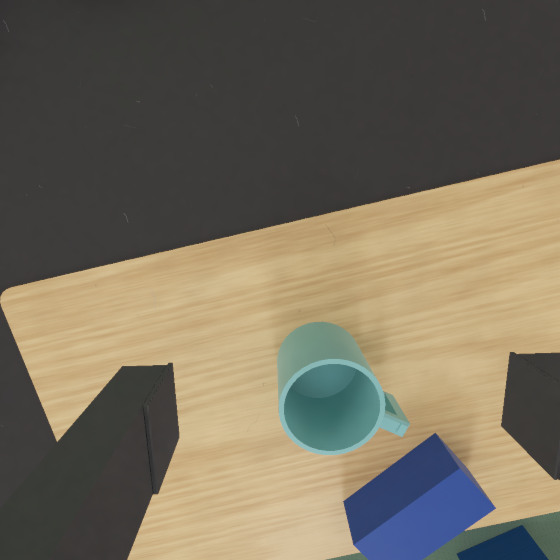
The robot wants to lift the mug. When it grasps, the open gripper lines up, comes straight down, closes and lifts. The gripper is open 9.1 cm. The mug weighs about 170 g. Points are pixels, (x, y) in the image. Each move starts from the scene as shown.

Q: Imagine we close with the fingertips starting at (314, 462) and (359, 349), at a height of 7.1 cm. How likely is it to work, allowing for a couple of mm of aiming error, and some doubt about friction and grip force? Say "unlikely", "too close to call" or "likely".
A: likely

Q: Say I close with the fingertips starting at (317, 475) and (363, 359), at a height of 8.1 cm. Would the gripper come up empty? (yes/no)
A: yes

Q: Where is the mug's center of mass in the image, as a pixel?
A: (330, 381)

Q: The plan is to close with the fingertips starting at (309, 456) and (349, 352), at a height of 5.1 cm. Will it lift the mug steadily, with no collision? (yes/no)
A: no

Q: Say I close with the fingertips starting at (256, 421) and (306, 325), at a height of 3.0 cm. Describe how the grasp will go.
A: It slips out as the fingers close.

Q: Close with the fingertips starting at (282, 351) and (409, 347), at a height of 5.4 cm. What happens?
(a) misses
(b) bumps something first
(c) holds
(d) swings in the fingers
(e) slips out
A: e
